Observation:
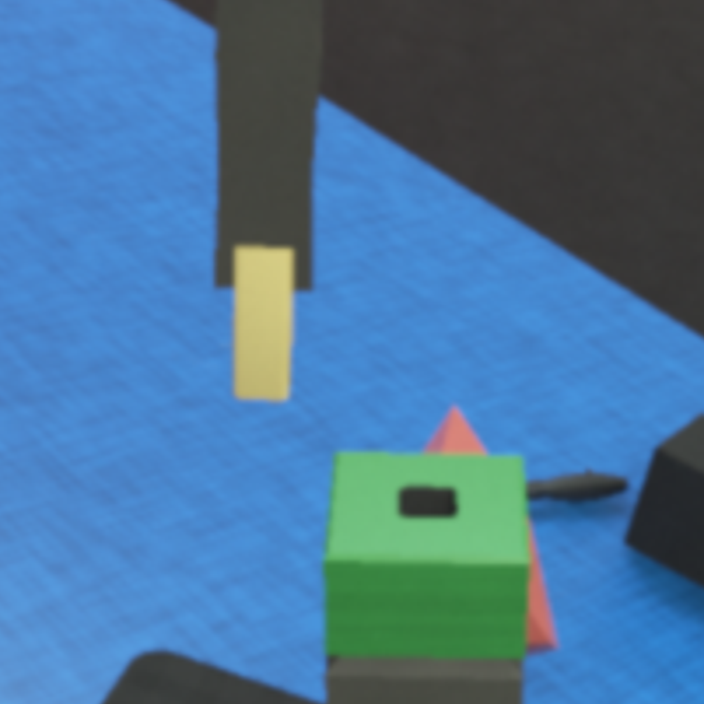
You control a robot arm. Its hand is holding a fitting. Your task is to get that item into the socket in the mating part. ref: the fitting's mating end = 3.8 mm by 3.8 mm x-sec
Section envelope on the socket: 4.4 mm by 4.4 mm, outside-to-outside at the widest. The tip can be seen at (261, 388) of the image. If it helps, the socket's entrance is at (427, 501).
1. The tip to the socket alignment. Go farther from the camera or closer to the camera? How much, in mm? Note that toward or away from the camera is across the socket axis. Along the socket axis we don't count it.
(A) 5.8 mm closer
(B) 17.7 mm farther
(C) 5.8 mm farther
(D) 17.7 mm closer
C

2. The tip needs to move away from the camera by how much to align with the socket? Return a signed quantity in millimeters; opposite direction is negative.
5.8

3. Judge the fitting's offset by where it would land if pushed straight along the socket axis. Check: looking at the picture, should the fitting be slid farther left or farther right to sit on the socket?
Farther right

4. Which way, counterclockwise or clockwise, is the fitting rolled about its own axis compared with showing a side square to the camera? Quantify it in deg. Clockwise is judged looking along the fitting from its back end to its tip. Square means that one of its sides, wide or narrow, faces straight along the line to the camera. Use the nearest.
Unclear from this view: somewhere between 19 deg clockwise and 11 deg counterclockwise. A closer look or another angle would help.

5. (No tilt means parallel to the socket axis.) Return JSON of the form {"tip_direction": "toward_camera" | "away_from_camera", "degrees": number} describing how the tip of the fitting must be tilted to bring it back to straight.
{"tip_direction": "away_from_camera", "degrees": 3}

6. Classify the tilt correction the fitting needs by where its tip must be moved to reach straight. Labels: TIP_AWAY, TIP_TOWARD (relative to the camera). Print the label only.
TIP_AWAY

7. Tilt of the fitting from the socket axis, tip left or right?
left

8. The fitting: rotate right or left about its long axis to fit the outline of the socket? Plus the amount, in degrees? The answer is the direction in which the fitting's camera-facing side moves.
Unclear from this view: probably between 24 deg left and 6 deg right. I'd look again from closer, or from another side.

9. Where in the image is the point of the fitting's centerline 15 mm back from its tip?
(266, 181)

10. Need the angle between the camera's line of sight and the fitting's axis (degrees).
64

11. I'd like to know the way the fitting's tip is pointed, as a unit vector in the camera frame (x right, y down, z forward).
[-0.06, 0.88, 0.47]

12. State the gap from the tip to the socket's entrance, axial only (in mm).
13.1

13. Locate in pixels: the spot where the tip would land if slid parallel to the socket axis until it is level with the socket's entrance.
(267, 546)

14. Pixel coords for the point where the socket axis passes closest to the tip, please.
(430, 347)
